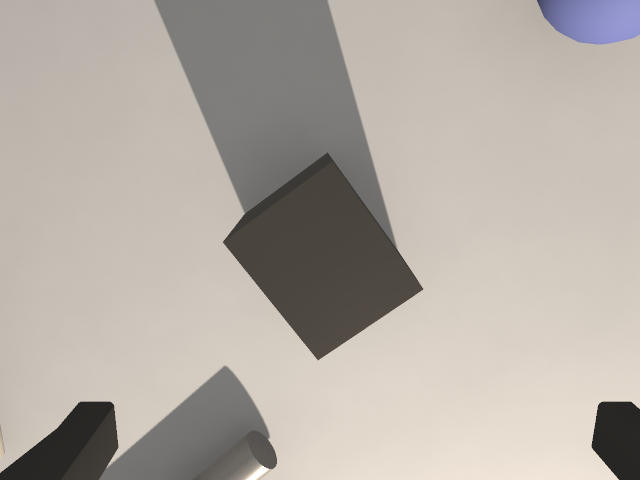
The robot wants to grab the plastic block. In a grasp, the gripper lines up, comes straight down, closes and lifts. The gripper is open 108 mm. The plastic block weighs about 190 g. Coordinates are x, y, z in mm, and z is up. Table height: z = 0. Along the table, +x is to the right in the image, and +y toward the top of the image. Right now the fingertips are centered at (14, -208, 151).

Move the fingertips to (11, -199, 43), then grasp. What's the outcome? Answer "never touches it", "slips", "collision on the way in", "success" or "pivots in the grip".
success
